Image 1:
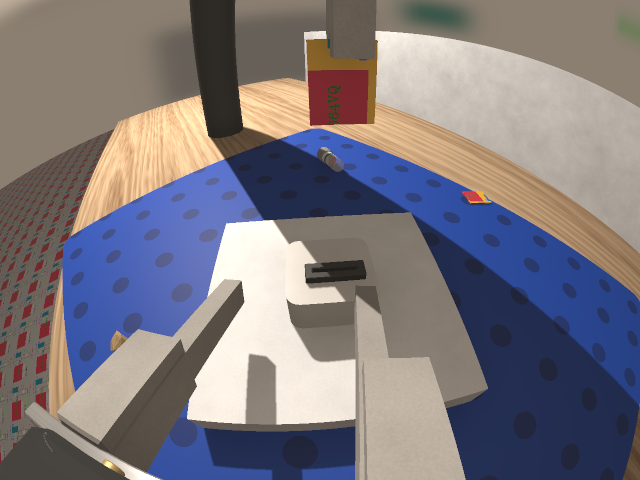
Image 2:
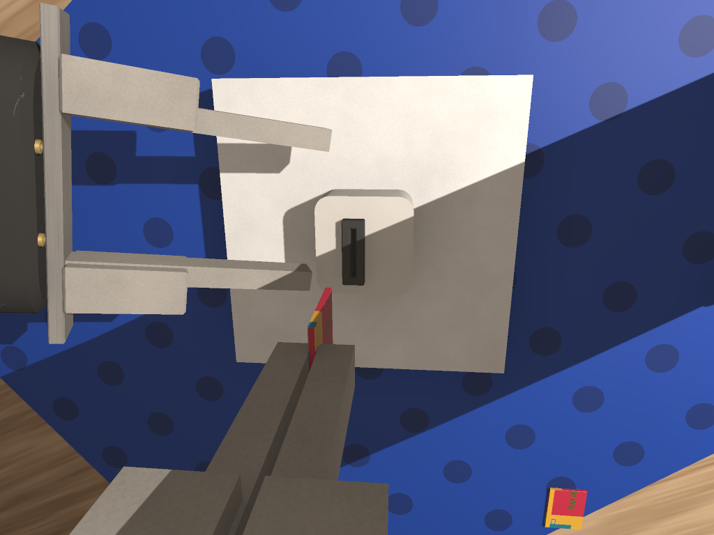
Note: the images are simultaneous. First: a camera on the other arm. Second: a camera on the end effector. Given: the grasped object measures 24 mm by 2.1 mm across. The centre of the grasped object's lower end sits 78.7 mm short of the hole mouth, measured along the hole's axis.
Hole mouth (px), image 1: (335, 268)
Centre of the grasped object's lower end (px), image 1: (342, 123)
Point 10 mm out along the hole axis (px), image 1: (335, 255)
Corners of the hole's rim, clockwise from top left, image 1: (312, 268), (357, 265), (357, 268), (312, 271)
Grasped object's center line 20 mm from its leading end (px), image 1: (342, 71)
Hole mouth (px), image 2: (352, 253)
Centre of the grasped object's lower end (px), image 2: (329, 321)
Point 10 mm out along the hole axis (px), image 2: (350, 259)
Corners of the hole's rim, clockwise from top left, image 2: (350, 229), (355, 229), (355, 277), (350, 277)
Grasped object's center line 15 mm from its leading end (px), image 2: (322, 341)
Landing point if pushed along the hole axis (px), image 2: (353, 256)
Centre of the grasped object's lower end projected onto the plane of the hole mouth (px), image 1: (337, 268)
